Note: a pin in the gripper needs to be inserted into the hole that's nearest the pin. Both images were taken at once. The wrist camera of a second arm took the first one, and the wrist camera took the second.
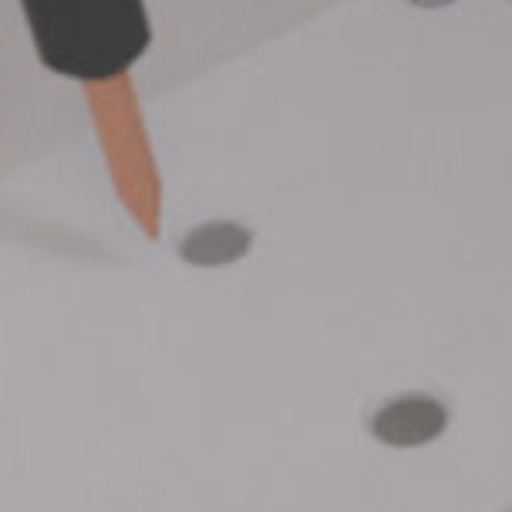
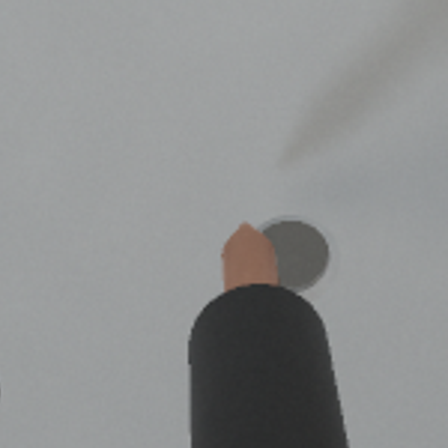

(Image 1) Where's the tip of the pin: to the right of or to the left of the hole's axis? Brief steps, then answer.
Tip at x=154, y=238, hole at x=213, y=236
Gap along the axis ≈ 5.3 mm
Pushed straight in, it lands at x=164, y=276
Its miss has a component of 57.4 px to the left
Scale that way ≈ 9.81 px/mm
Offset = 57.4 / 9.81 = 5.9 mm
Answer: left

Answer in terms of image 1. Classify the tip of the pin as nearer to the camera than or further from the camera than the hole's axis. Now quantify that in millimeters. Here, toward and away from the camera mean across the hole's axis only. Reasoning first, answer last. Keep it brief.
Image 1: tip at x=154, y=238, hole at x=213, y=236
Image 2: tip at x=245, y=225, hole at x=290, y=261
Let g be the gap along the axis, d the offset away from image 1's camera, and s the offset to the right in image 1
s ≈ -5.9 mm
In image 1 it looks 1.1 mm out along the axis: 0.76 g + 0.65 d + 0.01 s = 1.1
In image 2 it looks -3.5 mm across the axis (right is positive): 0.99 d - 0.13 s = -3.5
Solving: g = 5.2 mm, d = -4.3 mm
Answer: nearer, 4.3 mm

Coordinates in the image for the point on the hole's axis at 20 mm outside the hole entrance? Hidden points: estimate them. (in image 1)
x=174, y=82

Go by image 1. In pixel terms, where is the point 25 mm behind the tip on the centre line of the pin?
x=92, y=34

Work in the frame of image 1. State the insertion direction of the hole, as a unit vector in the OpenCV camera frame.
[0.04, 0.64, 0.76]

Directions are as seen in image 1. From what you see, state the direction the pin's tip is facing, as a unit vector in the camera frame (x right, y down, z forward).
[0.05, 0.64, 0.76]

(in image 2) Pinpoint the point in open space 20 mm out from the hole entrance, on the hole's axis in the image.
x=305, y=361

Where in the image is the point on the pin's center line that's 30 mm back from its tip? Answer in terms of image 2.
x=262, y=383

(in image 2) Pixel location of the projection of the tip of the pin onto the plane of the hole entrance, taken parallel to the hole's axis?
x=243, y=202

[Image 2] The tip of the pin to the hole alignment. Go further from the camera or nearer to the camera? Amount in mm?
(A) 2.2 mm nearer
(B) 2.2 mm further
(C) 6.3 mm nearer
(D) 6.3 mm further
D

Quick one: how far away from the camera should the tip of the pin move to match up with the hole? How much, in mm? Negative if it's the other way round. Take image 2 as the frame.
6.3

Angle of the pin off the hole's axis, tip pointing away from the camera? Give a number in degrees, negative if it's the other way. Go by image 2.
1
